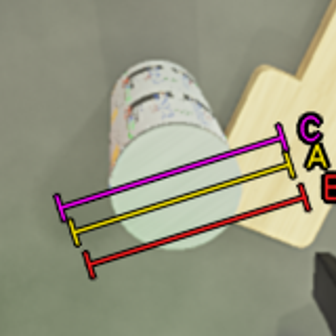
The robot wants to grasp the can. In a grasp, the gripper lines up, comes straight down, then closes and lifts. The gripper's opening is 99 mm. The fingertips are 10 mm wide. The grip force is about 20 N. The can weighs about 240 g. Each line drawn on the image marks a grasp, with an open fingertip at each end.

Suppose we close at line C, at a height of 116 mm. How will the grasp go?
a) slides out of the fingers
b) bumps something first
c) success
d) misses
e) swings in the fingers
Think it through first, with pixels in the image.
Open fingertips: (60, 208) and (282, 137)
Way in: clear.
The fingers overlap it by 18 mm from their tips.
Width at the pads: 52 mm
Once gripped, the pads press on it head-on.
Weight: about 240 g
Center of mass: (164, 137), 1 mm horizontally from the middle of where it's gripped
The pads can hold that.
Answer: c
